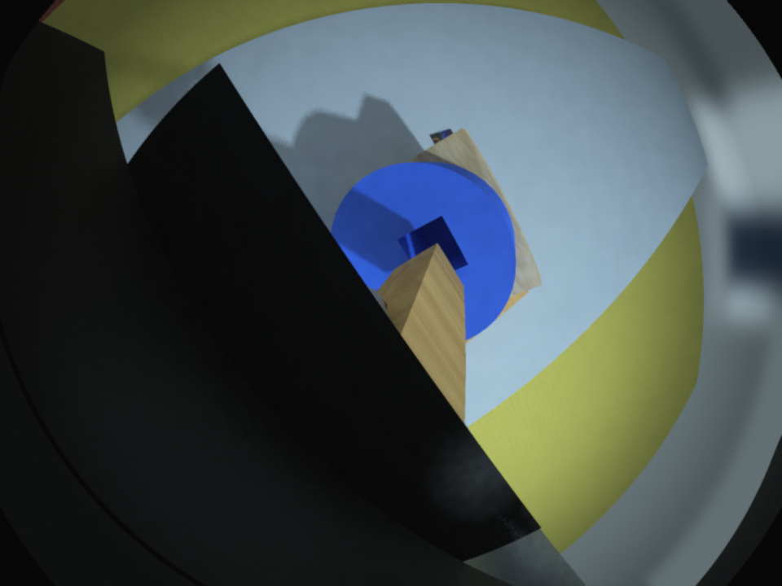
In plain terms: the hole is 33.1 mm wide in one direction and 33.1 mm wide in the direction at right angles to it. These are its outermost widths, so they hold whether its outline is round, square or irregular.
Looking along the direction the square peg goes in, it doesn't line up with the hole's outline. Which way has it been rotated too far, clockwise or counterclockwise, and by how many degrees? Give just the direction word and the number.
counterclockwise 3

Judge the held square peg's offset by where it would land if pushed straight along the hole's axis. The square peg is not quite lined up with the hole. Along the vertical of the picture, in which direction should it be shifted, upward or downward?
Upward

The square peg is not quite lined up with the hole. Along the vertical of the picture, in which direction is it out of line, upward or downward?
Downward

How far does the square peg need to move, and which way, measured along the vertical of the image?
10.6 mm toward the top

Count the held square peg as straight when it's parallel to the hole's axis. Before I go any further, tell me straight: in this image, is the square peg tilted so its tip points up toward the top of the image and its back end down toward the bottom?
No

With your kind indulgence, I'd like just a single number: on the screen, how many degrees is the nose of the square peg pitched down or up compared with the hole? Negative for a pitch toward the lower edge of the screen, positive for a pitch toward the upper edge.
-7°

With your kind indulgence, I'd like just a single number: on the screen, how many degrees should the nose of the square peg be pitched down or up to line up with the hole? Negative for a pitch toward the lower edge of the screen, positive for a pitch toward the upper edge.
+7°

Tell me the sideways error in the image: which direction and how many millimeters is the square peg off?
Right, 2.8 mm

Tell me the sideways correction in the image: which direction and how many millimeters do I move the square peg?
Left, 2.8 mm

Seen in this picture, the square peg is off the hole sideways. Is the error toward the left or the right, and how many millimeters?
Toward the right, 2.8 mm

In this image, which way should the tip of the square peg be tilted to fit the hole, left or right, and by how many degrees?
Right, 10 degrees

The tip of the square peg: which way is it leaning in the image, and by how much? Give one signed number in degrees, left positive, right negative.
10°

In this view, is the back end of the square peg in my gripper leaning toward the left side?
No
